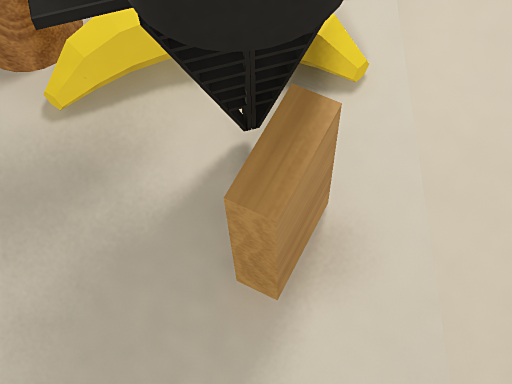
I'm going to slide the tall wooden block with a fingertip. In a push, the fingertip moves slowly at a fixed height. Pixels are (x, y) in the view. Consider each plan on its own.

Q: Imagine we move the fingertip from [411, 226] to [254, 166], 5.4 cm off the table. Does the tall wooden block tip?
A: Yes

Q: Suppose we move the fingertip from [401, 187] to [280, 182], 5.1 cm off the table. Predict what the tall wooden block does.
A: It starts to tip over.
